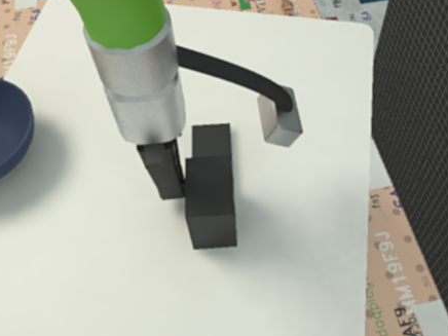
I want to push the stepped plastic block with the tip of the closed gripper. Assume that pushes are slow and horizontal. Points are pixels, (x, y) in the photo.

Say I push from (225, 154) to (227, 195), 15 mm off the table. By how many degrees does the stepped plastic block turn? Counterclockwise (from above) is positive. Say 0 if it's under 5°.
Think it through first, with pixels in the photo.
In the photo, it goes mostly down.
The center of mass is at (212, 195). Projected to the push's height, it's at (213, 202).
The push's line passes right of the center of mass.
Pushing down, right of the center of mass, turns it clockwise.
Answer: -8
